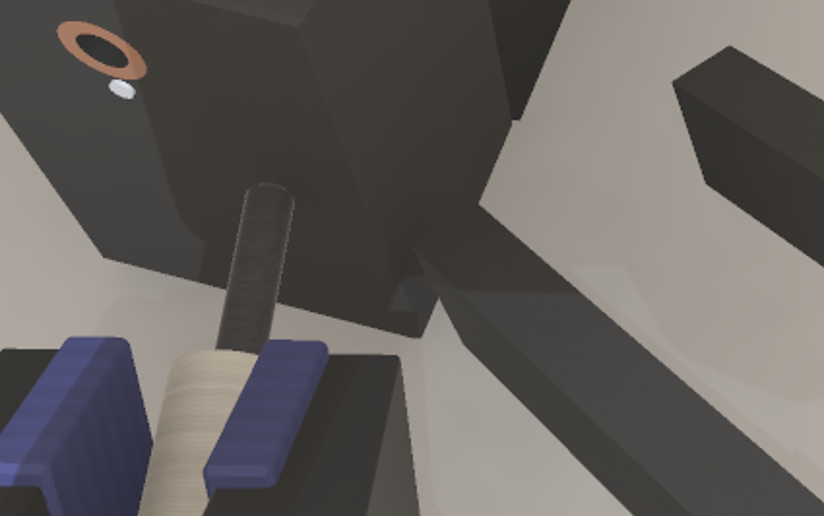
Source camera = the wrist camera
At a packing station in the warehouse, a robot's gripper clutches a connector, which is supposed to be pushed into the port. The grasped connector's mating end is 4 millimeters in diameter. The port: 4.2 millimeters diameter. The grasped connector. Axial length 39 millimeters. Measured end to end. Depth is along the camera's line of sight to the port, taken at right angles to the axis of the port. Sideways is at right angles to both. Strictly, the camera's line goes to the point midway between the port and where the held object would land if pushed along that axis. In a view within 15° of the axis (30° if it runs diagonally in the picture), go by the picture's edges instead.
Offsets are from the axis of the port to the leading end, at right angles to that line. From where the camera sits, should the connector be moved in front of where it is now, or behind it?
in front
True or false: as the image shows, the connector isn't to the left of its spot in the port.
True
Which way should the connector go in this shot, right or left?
It should go left.
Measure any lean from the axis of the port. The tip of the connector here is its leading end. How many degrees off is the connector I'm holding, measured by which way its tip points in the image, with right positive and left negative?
-12°
